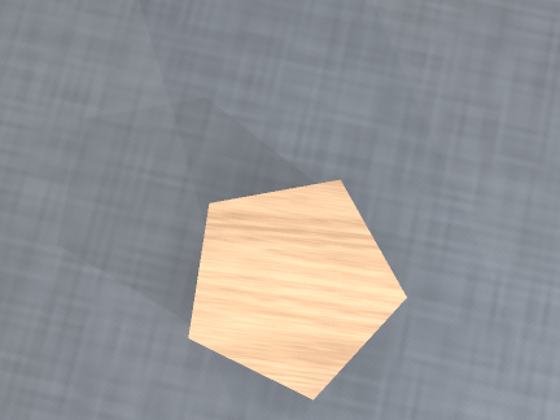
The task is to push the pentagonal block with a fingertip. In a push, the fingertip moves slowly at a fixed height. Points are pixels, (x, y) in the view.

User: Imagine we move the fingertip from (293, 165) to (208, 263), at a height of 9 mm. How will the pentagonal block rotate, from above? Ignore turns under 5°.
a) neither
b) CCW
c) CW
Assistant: b
